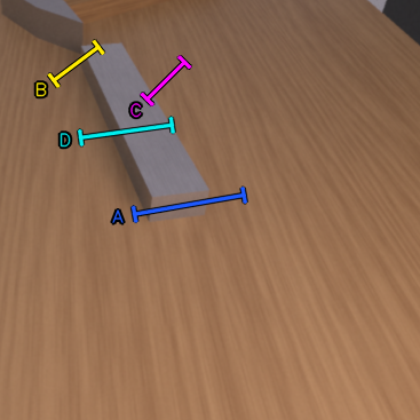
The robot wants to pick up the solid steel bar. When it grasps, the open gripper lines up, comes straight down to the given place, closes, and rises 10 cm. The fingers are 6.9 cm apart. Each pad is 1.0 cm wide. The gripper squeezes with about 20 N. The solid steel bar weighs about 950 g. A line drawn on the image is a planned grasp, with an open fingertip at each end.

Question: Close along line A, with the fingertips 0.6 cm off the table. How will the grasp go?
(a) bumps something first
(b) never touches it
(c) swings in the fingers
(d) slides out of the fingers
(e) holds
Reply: c
